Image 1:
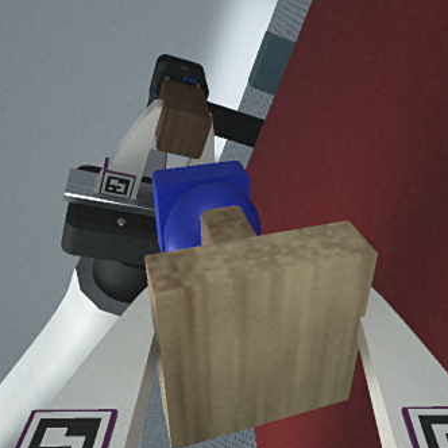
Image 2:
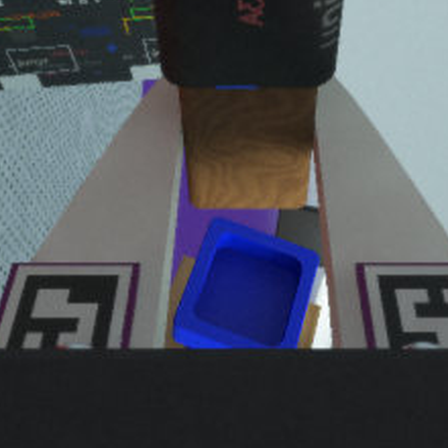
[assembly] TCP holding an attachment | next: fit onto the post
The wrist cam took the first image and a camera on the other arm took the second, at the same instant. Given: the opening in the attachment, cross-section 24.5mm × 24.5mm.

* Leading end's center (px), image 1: (198, 203)
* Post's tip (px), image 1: (183, 135)
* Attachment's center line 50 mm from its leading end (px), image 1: (239, 292)
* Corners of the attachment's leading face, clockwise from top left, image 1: (151, 170), (240, 159), (240, 232), (158, 246)
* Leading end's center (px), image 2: (249, 287)
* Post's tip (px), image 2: (248, 158)
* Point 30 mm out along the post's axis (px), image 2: (248, 237)
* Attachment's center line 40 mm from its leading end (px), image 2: (233, 336)
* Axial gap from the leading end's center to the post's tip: 65.7 mm
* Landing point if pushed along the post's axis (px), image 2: (249, 134)
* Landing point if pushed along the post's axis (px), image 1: (186, 123)

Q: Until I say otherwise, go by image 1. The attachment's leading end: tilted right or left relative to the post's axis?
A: Left

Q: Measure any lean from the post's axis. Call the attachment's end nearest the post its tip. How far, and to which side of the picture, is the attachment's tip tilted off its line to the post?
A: 8° to the left

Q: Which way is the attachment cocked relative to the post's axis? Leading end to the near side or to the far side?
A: Far side

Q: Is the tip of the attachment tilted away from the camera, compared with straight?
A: Yes

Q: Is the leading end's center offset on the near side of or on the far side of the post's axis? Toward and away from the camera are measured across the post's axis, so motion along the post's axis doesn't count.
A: Near side

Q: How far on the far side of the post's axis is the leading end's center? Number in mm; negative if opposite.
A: -5.6

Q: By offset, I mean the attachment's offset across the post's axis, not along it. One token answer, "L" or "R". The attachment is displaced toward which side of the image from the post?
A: R

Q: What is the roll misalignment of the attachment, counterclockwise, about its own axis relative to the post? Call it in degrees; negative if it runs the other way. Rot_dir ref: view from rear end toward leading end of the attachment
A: 18

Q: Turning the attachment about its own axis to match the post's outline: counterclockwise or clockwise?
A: Clockwise
